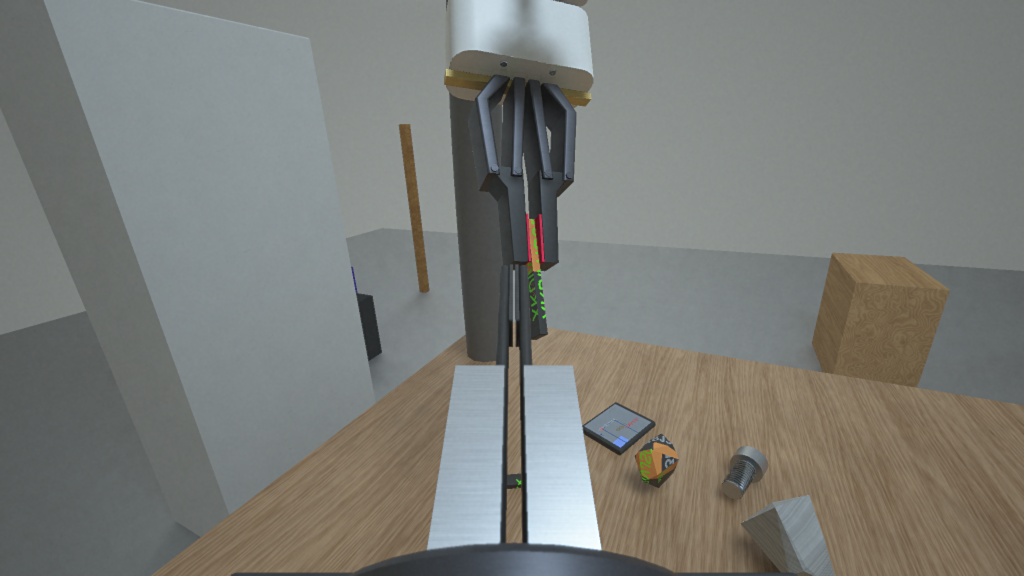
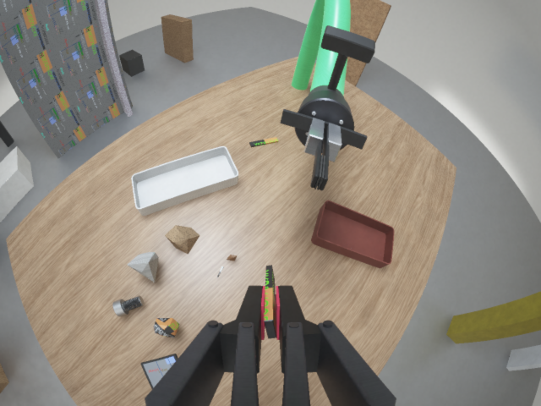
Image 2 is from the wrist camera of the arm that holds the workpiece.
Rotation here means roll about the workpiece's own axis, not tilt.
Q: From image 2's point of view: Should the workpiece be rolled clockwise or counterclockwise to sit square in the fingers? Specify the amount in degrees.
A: clockwise, 9.4°
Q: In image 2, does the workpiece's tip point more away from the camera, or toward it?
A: away
